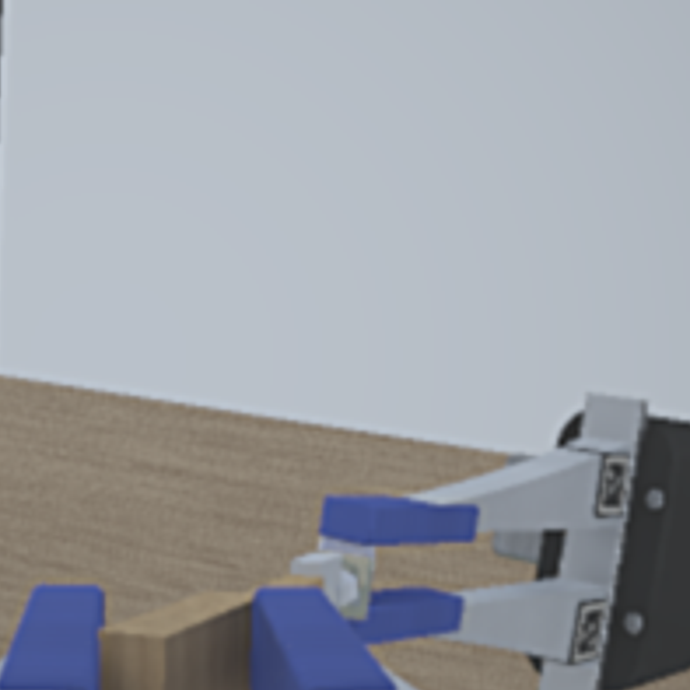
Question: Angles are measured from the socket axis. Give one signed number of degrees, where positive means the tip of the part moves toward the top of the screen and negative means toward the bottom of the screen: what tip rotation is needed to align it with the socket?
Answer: 2
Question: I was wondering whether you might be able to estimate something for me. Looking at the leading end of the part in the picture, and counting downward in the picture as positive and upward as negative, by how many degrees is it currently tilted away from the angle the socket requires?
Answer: +2°
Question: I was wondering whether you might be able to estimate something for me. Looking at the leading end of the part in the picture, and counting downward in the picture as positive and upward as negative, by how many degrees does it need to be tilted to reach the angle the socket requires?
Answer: -2°
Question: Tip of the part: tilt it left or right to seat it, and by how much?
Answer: Left by 12°
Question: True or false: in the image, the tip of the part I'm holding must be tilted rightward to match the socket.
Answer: False
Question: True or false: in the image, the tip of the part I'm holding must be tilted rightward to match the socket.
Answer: False
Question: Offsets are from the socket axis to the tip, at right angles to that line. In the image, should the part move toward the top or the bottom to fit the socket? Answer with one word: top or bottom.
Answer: bottom
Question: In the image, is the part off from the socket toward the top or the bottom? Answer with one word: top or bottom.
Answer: top
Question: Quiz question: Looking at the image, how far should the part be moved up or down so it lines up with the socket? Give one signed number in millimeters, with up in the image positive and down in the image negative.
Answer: -4.3 mm
